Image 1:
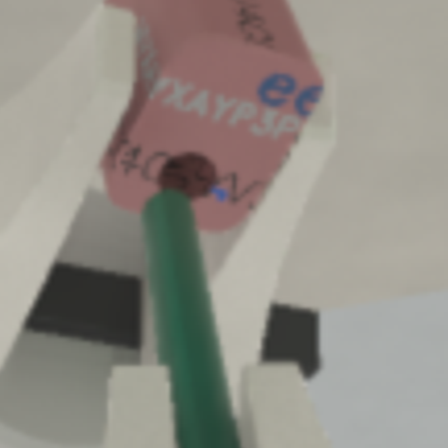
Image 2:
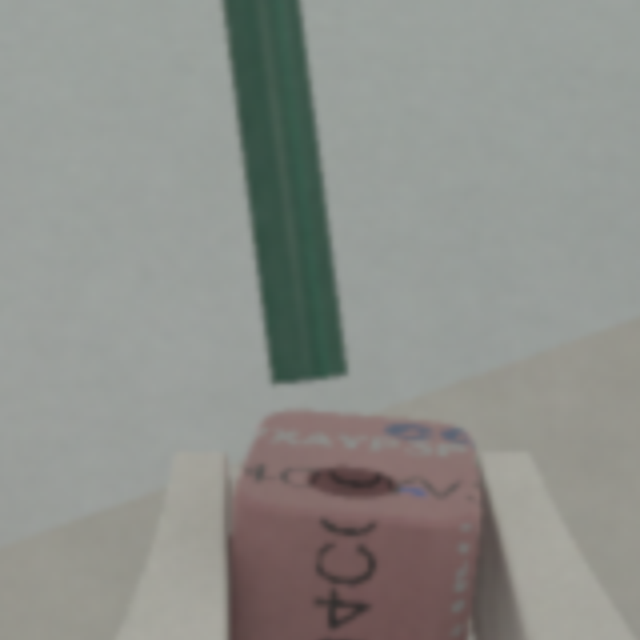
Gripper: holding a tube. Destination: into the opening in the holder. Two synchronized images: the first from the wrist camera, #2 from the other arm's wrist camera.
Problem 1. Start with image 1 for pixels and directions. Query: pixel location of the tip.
(167, 214)

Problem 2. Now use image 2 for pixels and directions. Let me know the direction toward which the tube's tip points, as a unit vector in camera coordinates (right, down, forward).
[0.13, 0.99, 0.03]

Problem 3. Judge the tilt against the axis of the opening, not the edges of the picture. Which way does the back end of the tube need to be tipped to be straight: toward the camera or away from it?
The back end needs to be tipped toward the camera.

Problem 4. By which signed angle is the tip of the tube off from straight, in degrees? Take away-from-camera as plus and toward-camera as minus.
-13°

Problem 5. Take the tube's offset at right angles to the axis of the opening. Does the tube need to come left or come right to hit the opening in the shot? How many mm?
Right, 4.6 mm

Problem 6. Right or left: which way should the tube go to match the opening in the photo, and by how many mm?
Right, 4.6 mm

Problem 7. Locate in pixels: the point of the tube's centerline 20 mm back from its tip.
(282, 168)

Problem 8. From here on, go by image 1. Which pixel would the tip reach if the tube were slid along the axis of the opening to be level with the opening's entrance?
(156, 172)

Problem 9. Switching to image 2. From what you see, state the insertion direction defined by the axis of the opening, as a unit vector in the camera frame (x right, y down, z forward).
[-0.05, 0.97, 0.26]

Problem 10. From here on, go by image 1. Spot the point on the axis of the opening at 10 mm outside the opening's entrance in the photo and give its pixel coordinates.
(199, 219)

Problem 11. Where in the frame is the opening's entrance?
(187, 177)

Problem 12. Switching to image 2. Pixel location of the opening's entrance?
(351, 482)

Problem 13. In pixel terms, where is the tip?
(309, 379)

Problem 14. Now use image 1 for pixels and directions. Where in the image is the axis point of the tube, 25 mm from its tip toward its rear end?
(179, 289)

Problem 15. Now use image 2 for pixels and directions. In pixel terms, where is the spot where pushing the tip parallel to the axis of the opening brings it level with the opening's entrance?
(303, 480)

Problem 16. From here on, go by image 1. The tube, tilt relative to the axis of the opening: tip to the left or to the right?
right

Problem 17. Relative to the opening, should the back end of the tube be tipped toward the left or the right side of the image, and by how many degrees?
Toward the right side, 2 degrees
